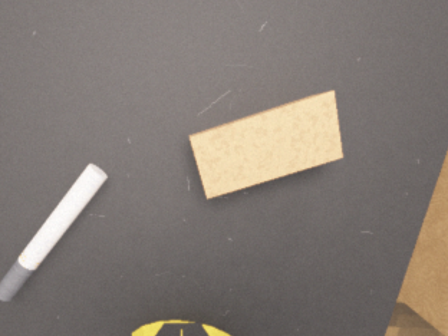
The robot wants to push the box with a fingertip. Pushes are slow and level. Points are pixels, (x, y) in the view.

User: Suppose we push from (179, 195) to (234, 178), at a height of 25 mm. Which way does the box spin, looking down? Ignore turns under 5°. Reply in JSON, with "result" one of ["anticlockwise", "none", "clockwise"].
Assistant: {"result": "anticlockwise"}

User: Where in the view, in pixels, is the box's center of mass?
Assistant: (260, 145)
